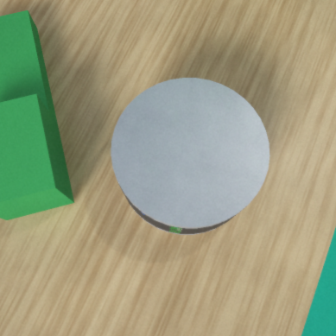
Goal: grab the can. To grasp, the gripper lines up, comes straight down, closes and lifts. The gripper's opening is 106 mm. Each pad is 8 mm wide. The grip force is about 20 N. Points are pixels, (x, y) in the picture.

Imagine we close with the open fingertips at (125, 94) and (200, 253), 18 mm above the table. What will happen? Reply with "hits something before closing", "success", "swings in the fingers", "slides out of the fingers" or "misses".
success
